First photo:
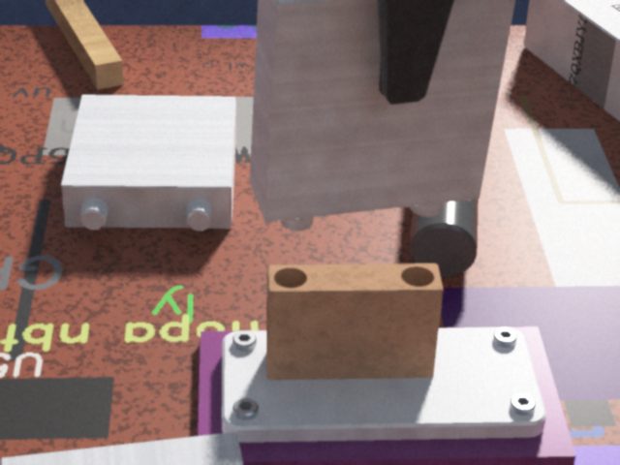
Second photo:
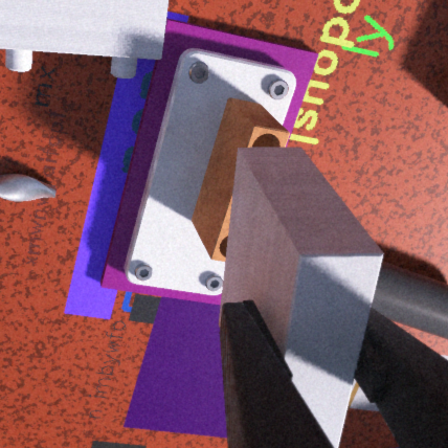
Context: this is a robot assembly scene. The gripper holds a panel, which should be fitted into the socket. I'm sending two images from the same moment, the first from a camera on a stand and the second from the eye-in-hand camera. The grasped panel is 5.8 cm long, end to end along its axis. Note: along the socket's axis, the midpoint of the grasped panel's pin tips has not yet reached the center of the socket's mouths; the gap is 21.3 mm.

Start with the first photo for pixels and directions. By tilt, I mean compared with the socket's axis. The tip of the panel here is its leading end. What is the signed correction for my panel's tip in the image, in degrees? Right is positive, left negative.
2°

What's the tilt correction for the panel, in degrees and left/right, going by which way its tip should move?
2° right

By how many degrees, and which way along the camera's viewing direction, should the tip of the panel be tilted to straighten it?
2° toward the camera

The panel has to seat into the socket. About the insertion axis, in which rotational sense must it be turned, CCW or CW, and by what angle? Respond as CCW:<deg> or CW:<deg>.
CW:12

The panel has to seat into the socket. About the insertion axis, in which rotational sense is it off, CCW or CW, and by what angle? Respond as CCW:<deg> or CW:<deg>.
CCW:12

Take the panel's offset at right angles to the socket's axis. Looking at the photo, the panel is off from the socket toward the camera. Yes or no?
Yes

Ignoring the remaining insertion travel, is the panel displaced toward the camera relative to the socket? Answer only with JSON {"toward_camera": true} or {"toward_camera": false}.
{"toward_camera": true}
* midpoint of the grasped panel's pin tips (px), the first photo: (361, 215)
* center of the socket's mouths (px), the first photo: (354, 277)
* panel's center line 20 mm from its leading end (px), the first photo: (370, 140)
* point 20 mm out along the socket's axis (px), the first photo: (358, 206)
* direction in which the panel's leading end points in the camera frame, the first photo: [-0.07, 0.78, 0.62]
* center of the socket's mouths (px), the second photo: (248, 198)
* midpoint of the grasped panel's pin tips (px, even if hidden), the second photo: (250, 228)
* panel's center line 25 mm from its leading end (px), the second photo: (275, 278)
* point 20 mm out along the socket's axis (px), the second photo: (270, 229)
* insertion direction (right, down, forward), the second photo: [-0.11, -0.50, 0.86]
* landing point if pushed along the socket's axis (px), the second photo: (229, 196)
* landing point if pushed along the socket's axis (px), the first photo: (357, 292)

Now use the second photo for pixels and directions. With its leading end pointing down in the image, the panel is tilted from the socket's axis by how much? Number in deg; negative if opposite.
-2

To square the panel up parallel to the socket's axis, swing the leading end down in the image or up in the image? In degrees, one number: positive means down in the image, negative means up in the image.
2
